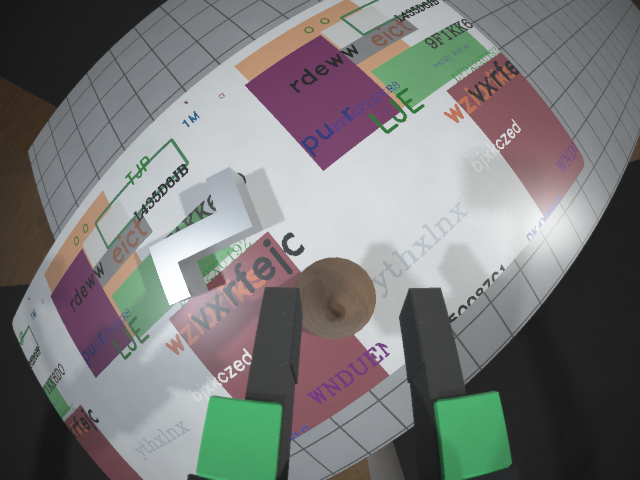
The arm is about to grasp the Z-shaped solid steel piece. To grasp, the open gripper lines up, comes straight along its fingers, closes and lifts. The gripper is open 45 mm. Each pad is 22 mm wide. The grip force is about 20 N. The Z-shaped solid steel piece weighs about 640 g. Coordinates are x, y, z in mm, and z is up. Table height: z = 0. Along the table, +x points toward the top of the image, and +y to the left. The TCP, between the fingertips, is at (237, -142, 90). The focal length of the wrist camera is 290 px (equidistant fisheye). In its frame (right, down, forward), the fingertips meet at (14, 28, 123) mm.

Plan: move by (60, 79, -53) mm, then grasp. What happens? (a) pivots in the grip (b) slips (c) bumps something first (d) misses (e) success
b

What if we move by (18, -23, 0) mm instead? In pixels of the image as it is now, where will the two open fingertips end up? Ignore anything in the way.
(355, 262) and (452, 262)

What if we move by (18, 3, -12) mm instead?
(298, 260) and (392, 261)

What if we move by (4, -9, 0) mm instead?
(321, 294) and (422, 294)

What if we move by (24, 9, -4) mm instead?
(281, 248) and (381, 249)
